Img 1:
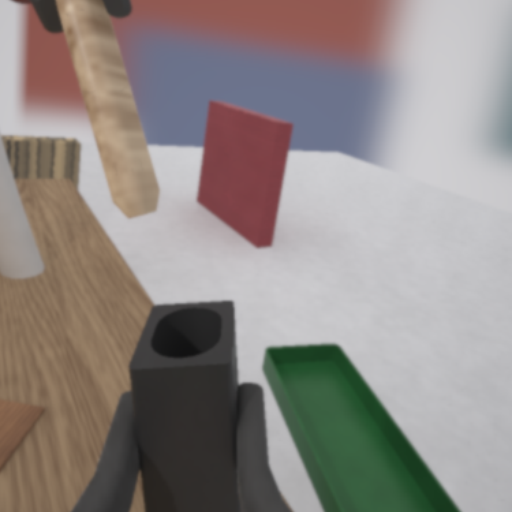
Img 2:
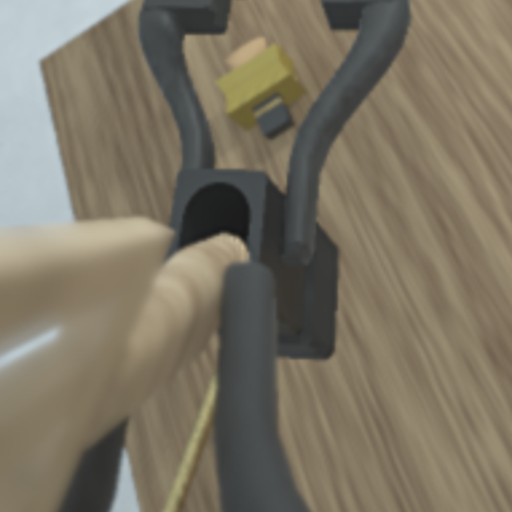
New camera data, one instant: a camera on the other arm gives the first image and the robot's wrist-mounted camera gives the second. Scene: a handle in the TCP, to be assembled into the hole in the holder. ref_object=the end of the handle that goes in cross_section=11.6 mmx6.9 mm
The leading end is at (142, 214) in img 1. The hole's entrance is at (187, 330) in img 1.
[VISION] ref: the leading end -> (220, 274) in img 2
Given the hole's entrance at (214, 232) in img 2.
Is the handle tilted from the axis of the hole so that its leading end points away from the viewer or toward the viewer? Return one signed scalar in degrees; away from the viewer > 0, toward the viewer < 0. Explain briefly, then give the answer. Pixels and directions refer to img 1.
If it were straight, the handle would be seen about 75° from end-on
It's seen about 91° from end-on
Its tail end leans 91 - 75 = 16° away from the viewer, so its leading end points toward the viewer
=> -16

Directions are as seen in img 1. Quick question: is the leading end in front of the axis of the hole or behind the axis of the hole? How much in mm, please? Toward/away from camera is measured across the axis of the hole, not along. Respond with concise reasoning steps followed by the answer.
Img 1: leading end at (142, 214), hole at (187, 330)
Img 2: leading end at (220, 274), hole at (214, 232)
Let g be the gap along the axis, d the offset away from img 1's camera, and s the offset to the right in img 1
s ≈ -6.7 mm
In img 1 it looks 23.4 mm out along the axis: 0.87 g + 0.5 d + 0.02 s = 23.4
In img 2 it looks -4.3 mm out along the axis: 0.38 g - 0.64 d + 0.67 s = -4.3
Solving: g = 20.3 mm, d = 11.8 mm
=> 11.8 mm behind

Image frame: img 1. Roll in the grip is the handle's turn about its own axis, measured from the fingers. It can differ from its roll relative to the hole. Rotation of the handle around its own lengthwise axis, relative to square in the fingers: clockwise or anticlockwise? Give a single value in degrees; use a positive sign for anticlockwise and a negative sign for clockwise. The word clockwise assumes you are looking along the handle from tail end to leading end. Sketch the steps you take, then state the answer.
Across its leading end, its midline runs from (134, 217) to (151, 212)
Square in the fingers, that would run from (132, 217) to (152, 211)
So it's rolled about 25° clockwise
=> -25

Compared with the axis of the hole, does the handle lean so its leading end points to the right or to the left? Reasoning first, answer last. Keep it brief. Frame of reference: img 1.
Leading end at (142, 214)
30 mm back along its center line: (102, 75)
If it were straight, that would be at (128, 63)
The difference has a component of 29.4 px to the left
At about 5.25 px/mm, that's 29.4 / 5.25 = 5.6 mm
Its tail end leans asin(5.6 / 30) = 11° that way, so its leading end points to the right
=> Right

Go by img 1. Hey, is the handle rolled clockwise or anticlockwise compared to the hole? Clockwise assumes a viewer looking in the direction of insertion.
Clockwise

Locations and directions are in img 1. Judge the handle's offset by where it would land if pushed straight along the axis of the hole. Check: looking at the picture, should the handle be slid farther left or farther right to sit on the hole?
Farther right

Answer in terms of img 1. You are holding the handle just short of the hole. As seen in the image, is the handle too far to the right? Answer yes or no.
No

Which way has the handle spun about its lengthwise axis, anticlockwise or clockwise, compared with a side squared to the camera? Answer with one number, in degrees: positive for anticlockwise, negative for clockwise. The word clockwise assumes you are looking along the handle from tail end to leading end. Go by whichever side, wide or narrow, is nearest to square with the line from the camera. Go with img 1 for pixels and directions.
-34
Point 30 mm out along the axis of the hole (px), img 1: (175, 176)
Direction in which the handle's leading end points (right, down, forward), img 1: [0.29, 0.96, -0.04]
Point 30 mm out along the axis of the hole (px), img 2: (154, 184)
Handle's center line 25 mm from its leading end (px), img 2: (203, 289)
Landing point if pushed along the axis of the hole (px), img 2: (256, 299)
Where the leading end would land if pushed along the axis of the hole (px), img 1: (151, 306)
